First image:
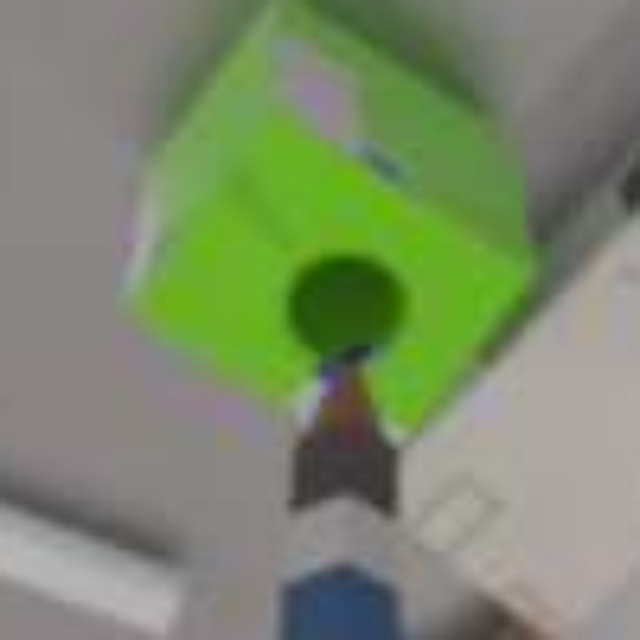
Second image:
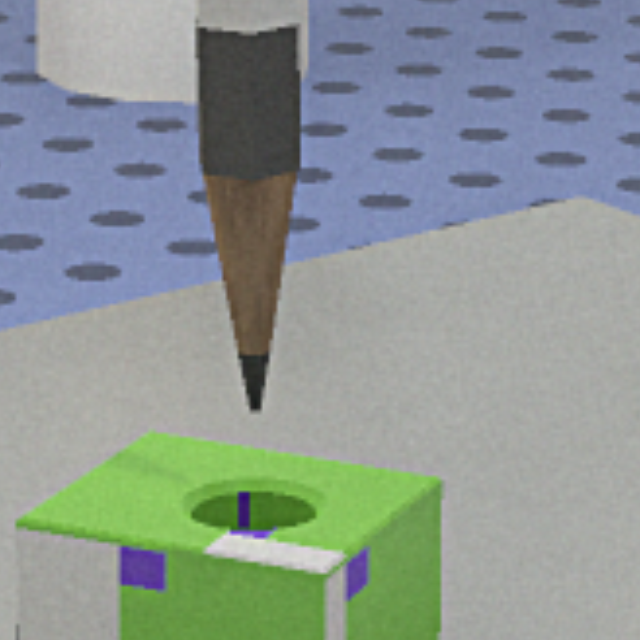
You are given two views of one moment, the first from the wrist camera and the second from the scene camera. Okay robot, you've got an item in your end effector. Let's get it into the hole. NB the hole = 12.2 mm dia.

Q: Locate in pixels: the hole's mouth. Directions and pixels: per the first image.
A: (346, 312)
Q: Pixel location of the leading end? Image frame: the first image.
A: (348, 352)
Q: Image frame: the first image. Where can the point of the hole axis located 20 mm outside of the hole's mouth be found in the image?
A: (348, 395)
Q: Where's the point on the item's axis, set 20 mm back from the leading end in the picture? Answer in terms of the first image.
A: (345, 444)
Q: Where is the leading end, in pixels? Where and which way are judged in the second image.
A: (255, 410)
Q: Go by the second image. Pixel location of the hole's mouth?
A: (253, 503)
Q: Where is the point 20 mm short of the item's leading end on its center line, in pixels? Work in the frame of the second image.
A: (250, 213)
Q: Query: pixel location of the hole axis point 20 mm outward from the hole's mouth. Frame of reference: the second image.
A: (254, 308)
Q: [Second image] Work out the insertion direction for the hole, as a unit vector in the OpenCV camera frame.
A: [-0.04, 0.96, 0.28]
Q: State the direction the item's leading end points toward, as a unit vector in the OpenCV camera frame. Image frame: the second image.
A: [-0.02, 0.95, 0.30]
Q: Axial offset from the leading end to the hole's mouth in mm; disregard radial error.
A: 9.7 mm
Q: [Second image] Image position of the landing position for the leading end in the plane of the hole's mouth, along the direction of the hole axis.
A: (255, 504)
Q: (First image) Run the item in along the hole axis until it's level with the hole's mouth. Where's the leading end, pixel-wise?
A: (347, 313)
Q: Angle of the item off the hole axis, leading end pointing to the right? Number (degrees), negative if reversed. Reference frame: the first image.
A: 1
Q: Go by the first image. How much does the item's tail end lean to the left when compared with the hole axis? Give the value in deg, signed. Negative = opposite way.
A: 1
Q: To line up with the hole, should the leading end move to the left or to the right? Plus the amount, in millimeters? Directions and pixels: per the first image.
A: 0.1 mm left
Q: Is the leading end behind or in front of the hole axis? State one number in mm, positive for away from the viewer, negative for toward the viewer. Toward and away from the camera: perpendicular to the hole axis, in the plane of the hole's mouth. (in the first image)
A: 0.1
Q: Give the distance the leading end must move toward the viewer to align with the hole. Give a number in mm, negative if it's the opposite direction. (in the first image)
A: 0.1
